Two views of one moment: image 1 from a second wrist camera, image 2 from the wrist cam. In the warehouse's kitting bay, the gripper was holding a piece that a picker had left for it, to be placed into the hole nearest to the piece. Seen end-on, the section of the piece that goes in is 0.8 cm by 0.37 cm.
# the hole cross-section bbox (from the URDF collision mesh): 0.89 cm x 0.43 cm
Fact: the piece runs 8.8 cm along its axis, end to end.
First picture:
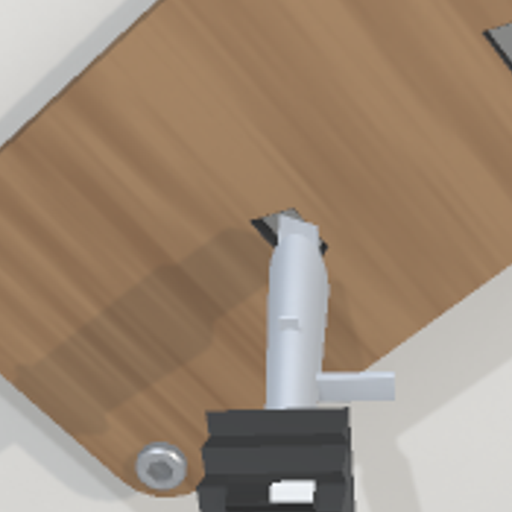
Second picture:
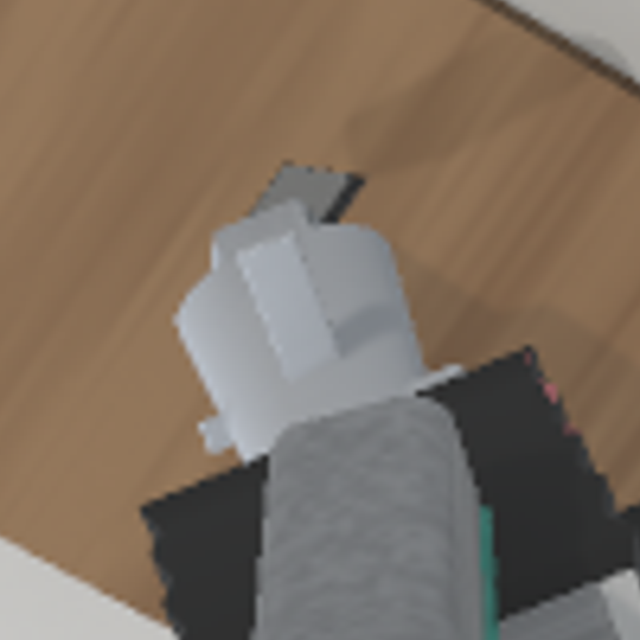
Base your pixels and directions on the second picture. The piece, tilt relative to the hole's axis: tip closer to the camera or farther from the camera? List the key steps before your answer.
Tip at (266, 241)
20 mm back along its center line: (324, 390)
If it were straight, that would be at (266, 407)
The difference has a component of 14.2 px closer to the camera
At about 18.42 px/mm, that's 14.2 / 18.42 = 0.8 mm
Its rear end leans asin(0.8 / 20) = 2° that way, so its tip points farther from the camera
=> Farther
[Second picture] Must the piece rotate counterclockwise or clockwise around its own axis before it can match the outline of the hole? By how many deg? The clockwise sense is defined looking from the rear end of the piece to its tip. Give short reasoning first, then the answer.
Across its tip, its midline runs from (200, 268) to (331, 215)
Matched to the hole, that would run from (229, 299) to (303, 184)
So it's rolled about 37° clockwise
=> Counterclockwise, 37°
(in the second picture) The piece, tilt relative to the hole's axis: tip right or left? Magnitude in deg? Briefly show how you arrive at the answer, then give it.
Tip at (266, 241)
20 mm back along its center line: (324, 390)
If it were straight, that would be at (266, 407)
The difference has a component of 57.6 px right
At about 20.41 px/mm, that's 57.6 / 20.41 = 2.8 mm
Its rear end leans asin(2.8 / 20) = 8° that way, so its tip points left
=> Left, 8°
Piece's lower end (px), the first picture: (301, 246)
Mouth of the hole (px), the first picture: (294, 240)
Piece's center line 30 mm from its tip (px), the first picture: (288, 447)
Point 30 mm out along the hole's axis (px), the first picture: (281, 395)
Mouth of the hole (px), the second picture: (291, 221)
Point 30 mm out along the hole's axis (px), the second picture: (296, 475)
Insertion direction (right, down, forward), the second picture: [-0.04, -0.32, 0.95]
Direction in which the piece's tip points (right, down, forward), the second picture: [-0.18, -0.27, 0.94]
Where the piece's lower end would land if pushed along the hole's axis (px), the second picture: (266, 214)
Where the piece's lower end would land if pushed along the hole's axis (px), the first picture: (302, 229)
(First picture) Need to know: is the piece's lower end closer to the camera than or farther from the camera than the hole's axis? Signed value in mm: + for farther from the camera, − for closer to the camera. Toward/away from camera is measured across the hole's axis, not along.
-1.3
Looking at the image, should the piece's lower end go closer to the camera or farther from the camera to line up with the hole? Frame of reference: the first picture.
Farther
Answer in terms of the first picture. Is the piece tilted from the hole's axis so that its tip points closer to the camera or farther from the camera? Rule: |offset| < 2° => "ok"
Closer
